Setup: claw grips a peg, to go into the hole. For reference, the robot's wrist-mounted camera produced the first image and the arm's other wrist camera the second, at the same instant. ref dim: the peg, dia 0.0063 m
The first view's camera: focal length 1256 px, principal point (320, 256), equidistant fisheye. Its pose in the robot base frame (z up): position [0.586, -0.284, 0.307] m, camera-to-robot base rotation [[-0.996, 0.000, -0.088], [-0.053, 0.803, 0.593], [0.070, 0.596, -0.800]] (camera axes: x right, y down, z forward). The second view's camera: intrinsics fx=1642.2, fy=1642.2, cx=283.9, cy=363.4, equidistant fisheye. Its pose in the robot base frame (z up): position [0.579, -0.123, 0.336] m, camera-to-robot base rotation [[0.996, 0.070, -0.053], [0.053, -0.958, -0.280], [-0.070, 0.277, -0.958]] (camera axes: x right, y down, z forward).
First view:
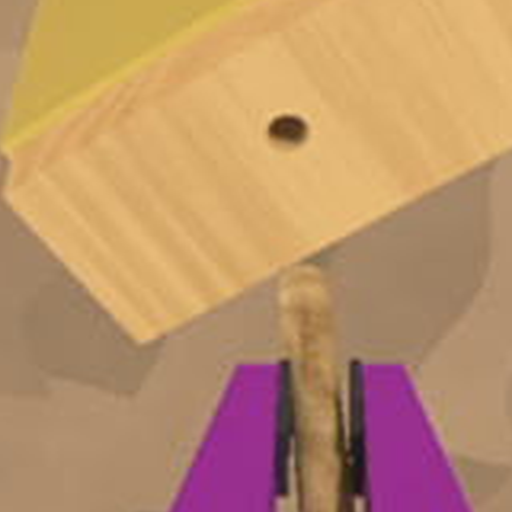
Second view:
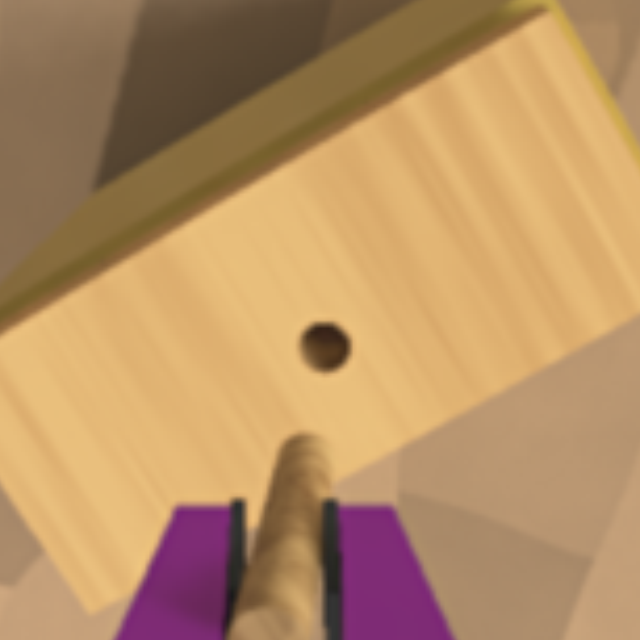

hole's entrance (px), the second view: (324, 347)
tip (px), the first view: (302, 283)
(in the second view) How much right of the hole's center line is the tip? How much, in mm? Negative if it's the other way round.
+0.2
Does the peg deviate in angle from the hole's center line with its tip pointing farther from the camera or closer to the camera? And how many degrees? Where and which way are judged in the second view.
1° farther
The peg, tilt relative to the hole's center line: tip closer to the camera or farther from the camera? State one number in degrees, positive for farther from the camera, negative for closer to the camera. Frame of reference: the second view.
+1
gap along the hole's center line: 41.0 mm
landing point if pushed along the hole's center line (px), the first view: (287, 127)
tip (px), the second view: (306, 461)
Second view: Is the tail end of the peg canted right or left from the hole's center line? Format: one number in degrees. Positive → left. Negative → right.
+1
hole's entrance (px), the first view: (288, 133)
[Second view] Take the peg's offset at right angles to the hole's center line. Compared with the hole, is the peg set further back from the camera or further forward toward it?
Further back
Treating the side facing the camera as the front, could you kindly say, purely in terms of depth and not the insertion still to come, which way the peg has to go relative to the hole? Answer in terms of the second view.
Toward the front
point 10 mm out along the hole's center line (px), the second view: (320, 369)
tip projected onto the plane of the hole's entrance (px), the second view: (324, 355)
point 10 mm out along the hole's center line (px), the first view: (291, 166)
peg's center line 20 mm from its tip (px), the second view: (292, 527)
